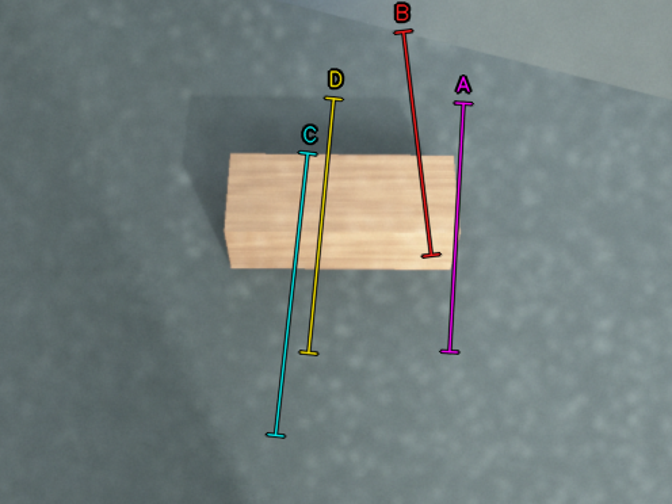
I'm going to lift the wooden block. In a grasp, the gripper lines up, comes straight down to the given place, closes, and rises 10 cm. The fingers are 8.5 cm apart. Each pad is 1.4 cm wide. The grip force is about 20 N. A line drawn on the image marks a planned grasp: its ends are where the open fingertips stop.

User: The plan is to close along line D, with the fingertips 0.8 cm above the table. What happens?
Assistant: It's held firmly, and lifts cleanly.
